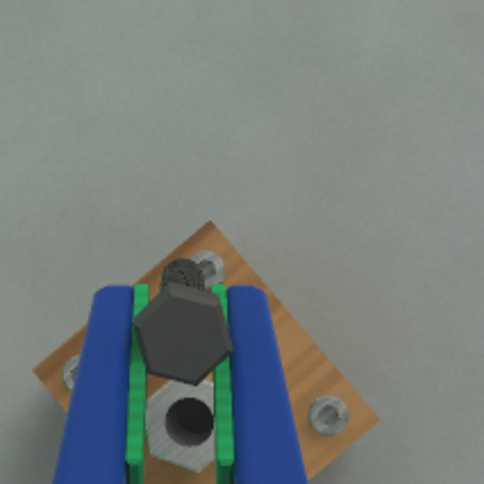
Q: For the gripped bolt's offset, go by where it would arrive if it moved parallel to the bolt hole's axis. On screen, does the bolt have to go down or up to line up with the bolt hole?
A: Down
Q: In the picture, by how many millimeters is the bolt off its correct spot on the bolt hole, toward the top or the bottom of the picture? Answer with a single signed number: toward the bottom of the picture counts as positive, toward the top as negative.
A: -20 mm
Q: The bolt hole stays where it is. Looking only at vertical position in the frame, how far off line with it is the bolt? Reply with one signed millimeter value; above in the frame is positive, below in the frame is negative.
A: +20 mm
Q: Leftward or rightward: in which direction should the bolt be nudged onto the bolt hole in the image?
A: Rightward
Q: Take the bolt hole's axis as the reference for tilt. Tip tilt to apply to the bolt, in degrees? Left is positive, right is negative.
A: -3°
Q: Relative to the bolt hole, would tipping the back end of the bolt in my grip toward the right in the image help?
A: No
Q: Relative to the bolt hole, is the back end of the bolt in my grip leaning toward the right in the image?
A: Yes
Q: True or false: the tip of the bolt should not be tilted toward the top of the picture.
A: True
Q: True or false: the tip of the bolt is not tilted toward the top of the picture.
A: False
